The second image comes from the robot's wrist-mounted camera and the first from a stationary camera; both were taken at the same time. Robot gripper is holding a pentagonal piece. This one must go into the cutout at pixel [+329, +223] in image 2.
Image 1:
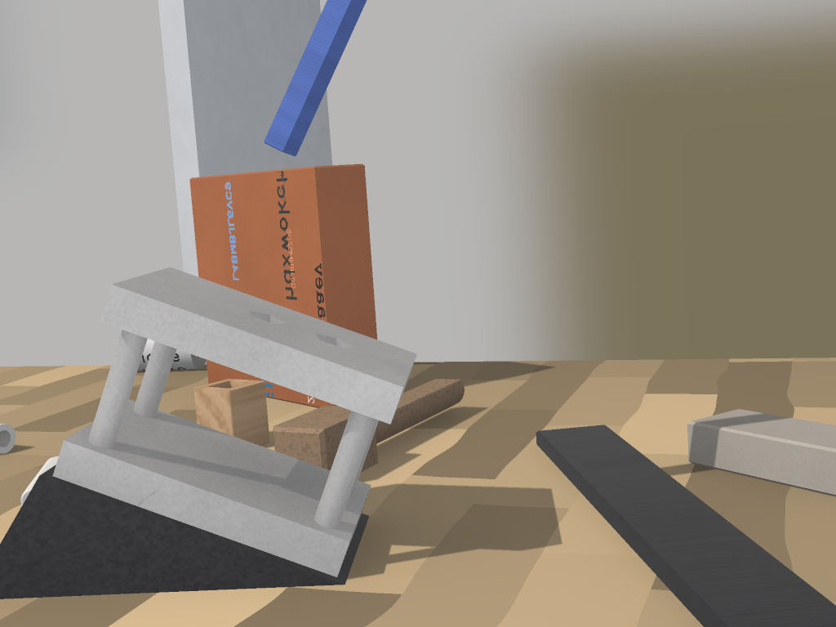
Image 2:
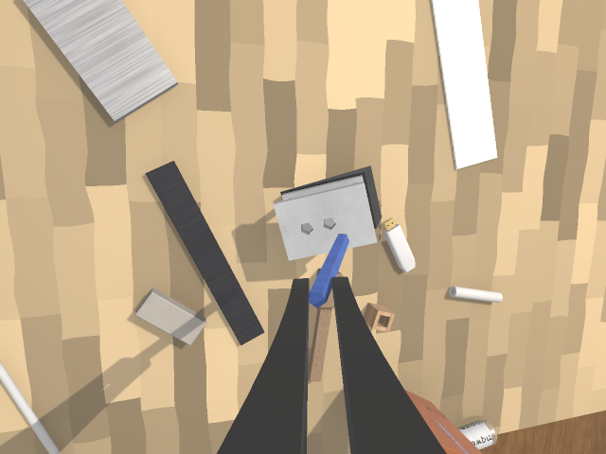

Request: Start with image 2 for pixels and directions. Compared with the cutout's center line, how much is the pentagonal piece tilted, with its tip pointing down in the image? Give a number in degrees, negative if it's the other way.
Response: -1
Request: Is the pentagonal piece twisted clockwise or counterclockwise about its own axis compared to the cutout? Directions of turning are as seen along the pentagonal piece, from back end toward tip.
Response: Clockwise
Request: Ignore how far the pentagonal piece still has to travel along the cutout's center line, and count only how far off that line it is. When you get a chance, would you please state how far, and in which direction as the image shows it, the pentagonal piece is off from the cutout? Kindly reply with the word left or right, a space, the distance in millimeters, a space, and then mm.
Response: right 8.7 mm
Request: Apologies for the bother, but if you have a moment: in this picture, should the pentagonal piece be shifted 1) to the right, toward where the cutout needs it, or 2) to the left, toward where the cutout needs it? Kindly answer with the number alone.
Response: 2
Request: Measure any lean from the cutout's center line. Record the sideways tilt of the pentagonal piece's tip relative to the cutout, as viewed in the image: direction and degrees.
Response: Right, 7°
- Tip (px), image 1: (278, 148)
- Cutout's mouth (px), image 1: (265, 317)
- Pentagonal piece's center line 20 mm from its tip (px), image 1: (320, 56)
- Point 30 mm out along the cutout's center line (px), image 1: (312, 175)
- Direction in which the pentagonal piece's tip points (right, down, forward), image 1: [-0.43, 0.89, 0.15]
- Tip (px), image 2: (342, 239)
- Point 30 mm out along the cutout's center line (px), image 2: (326, 237)
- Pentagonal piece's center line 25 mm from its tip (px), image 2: (335, 254)
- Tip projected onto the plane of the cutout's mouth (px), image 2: (343, 223)
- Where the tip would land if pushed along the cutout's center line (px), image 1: (229, 302)
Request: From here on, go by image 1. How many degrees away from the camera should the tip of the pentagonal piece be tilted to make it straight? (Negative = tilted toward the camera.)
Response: -2°
